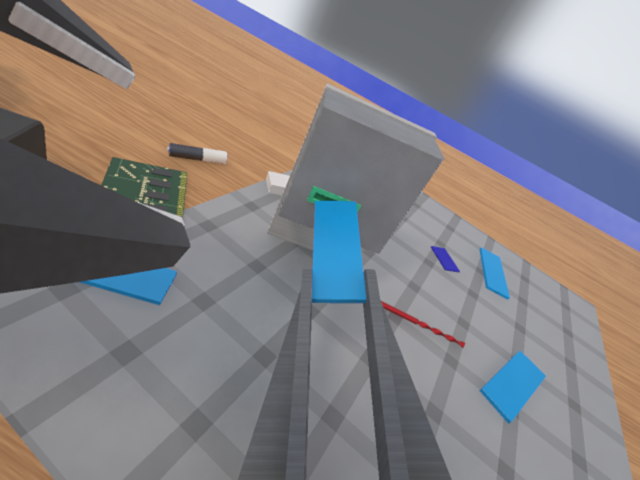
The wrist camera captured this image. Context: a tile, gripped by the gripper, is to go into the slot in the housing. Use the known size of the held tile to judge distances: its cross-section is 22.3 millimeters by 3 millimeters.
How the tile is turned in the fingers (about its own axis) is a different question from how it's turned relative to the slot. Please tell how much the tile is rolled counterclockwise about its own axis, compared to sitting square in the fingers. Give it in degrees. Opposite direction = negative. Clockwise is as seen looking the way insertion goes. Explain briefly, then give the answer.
Across its tip, its midline runs from [315, 202] to [355, 203]
Square in the fingers, that would run from [315, 202] to [355, 203]
So it's rolled about 0°
Answer: 0

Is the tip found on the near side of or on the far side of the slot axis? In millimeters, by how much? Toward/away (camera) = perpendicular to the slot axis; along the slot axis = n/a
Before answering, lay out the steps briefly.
Tip at [335, 203], slot at [333, 203]
Gap along the axis ≈ 3.5 mm
Pushed straight in, it lands at [335, 199]
Its miss has a component of 3.7 px to the near side
Scale that way ≈ 1.54 px/mm
Offset = 3.7 / 1.54 = 2.4 mm
Answer: near side, 2.4 mm

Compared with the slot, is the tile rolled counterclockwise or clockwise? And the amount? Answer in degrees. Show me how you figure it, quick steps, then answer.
Across its tip, its midline runs from [315, 202] to [355, 203]
Matched to the slot, that would run from [316, 196] to [353, 209]
So it's rolled about 22° counterclockwise
Answer: counterclockwise, 22°

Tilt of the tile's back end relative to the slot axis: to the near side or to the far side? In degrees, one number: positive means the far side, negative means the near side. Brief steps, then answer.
Tip at [335, 203]
50 mm back along its center line: [337, 271]
If it were straight, that would be at [330, 262]
The difference has a component of 8.7 px to the far side
At about 1.7 px/mm, that's 8.7 / 1.7 = 5.1 mm
Its back end leans asin(5.1 / 50) = 6° that way, so its tip points to the near side
Answer: 6

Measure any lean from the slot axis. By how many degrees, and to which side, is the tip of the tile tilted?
4° to the left

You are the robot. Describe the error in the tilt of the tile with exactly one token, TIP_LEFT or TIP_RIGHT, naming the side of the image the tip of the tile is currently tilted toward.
TIP_LEFT
